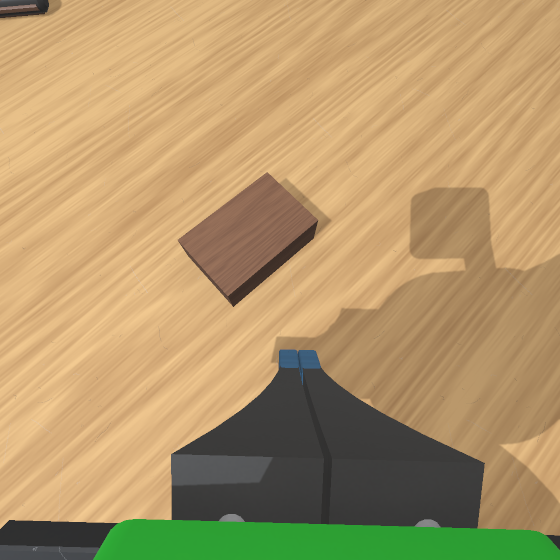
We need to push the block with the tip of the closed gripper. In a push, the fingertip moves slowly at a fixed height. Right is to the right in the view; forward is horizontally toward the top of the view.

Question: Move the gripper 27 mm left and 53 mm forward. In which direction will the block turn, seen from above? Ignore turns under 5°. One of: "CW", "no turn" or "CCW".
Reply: CW

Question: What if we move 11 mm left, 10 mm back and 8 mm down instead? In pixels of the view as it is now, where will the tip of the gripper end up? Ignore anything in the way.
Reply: (274, 384)

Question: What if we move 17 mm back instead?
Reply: (297, 401)
